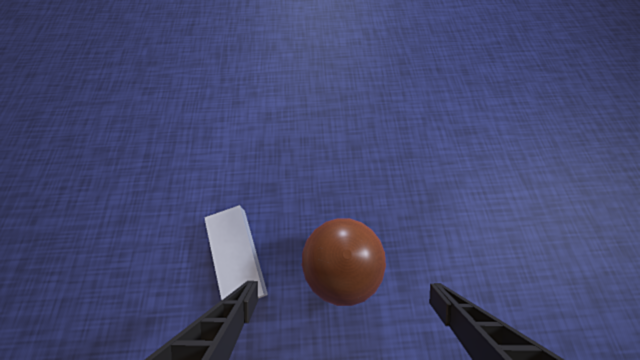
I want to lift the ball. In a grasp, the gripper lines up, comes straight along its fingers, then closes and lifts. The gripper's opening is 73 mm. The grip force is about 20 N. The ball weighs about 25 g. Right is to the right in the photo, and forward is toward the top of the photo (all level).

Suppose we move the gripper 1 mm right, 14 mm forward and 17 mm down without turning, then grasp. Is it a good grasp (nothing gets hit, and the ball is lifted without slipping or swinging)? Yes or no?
Yes
